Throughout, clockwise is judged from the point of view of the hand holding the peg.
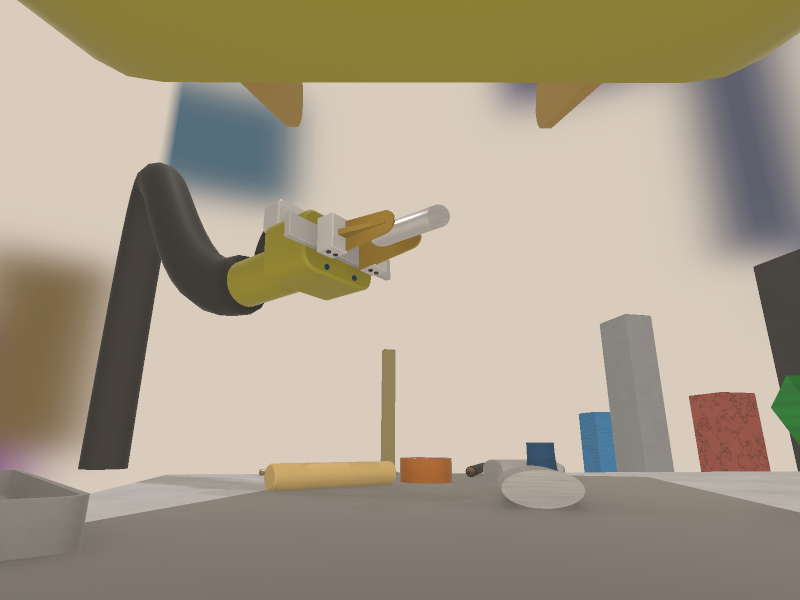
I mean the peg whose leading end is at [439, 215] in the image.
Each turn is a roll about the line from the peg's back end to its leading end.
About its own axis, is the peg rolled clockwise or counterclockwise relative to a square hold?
Clockwise
